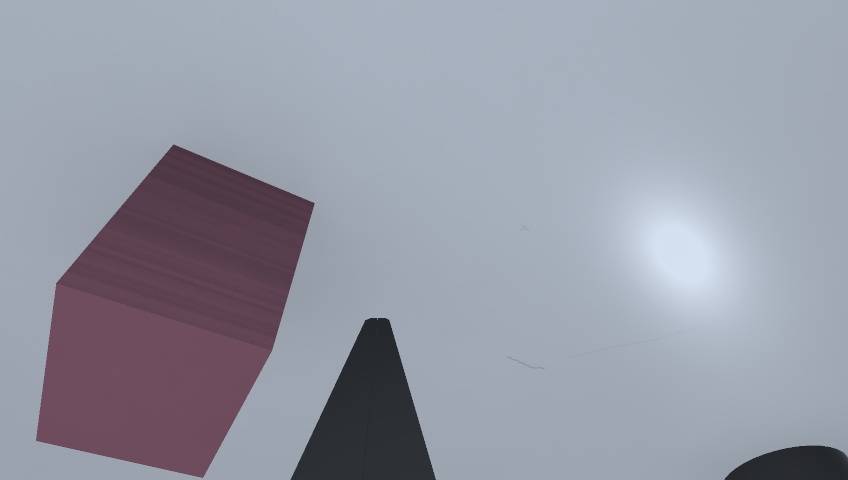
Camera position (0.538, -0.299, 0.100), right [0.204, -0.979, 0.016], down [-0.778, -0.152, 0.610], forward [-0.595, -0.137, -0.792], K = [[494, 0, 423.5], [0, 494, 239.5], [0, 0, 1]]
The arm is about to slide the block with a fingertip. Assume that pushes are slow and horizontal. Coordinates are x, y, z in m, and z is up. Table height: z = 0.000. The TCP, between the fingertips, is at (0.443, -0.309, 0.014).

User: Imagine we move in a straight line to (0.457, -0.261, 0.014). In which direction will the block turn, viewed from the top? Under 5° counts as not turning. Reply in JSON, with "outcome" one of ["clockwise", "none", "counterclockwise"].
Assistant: {"outcome": "counterclockwise"}
